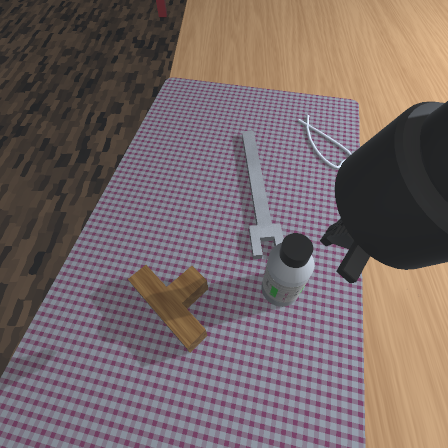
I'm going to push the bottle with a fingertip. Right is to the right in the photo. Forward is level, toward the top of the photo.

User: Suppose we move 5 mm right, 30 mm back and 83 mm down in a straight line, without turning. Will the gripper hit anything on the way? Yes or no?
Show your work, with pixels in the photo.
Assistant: Path of the gripper's tip: (327, 236) to (314, 307)
Height above the table: 142 mm to 59 mm
Nothing is in the way.
Answer: No
